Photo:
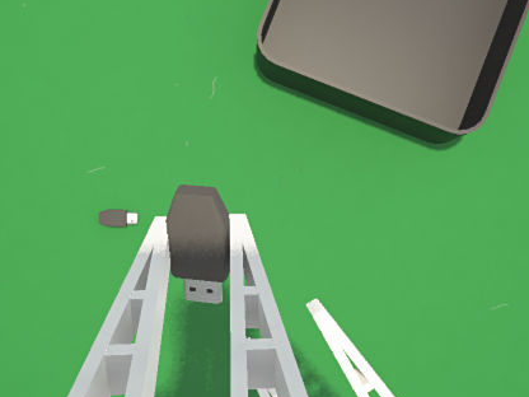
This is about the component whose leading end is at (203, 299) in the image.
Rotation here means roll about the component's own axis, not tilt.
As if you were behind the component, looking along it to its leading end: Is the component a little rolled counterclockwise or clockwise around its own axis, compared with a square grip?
clockwise
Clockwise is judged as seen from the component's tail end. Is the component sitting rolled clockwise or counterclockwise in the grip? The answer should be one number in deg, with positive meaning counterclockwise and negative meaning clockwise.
-13.1
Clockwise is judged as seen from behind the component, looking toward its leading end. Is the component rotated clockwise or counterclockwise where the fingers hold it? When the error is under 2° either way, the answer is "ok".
clockwise
